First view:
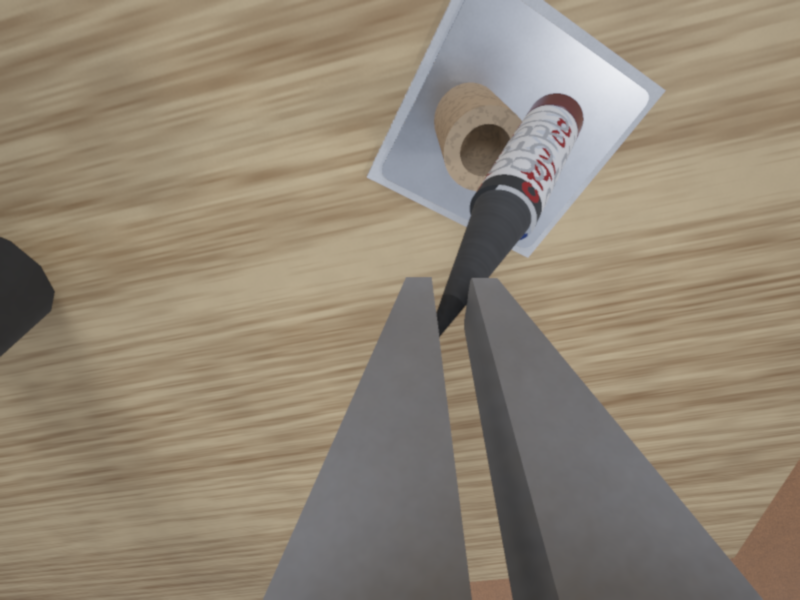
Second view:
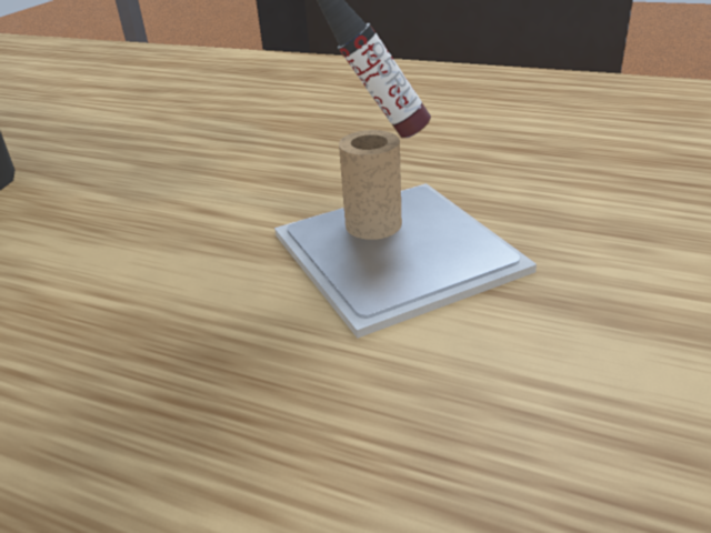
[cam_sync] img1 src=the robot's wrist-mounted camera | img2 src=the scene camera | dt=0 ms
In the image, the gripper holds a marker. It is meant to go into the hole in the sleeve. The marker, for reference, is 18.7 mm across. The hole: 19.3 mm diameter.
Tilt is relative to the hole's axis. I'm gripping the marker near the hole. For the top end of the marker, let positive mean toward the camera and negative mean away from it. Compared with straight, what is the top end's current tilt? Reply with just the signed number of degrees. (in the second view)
-4
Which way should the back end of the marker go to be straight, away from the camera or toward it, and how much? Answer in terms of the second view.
Toward the camera, 4 degrees.
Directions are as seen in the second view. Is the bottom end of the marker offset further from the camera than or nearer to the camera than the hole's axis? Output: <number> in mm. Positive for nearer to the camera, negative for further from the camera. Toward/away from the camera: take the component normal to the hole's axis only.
1.4
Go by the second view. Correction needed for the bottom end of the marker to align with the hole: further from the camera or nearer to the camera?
further
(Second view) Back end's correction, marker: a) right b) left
a
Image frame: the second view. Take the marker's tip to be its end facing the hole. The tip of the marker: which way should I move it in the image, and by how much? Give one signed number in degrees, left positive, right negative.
32°
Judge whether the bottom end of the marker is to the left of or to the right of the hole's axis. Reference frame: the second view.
right
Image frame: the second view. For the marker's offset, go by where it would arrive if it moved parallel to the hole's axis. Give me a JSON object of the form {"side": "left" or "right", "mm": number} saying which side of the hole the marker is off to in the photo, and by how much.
{"side": "right", "mm": 24.5}
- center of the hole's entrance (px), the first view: (485, 151)
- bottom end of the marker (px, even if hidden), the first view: (555, 119)
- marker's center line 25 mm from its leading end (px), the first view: (534, 157)
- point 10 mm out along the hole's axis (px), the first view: (490, 159)
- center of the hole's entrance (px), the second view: (369, 142)
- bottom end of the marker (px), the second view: (416, 127)
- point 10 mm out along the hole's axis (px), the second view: (368, 123)
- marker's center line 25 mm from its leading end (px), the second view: (388, 87)
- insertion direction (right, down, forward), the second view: [0.06, 0.83, 0.56]
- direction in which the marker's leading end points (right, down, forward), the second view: [0.58, 0.71, 0.39]
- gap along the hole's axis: 7.2 mm
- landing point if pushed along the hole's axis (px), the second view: (416, 141)
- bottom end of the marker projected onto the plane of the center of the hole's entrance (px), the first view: (548, 115)
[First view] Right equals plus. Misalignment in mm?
21.0 mm
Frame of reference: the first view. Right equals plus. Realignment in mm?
-21.0 mm
